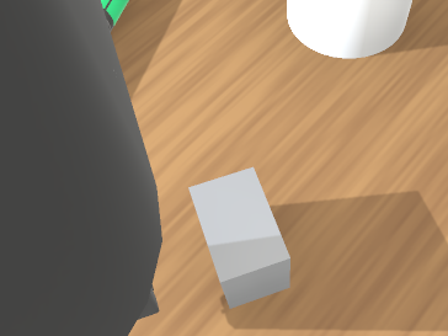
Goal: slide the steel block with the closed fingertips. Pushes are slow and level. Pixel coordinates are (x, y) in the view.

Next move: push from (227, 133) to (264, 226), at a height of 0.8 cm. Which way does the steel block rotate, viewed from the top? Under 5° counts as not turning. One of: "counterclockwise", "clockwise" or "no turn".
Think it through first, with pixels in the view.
In the view, it goes mostly down.
The center of mass is at (241, 240). Projected to the push's height, it's at (242, 247).
The push's line passes right of the center of mass.
Pushing down, right of the center of mass, turns it clockwise.
Answer: clockwise
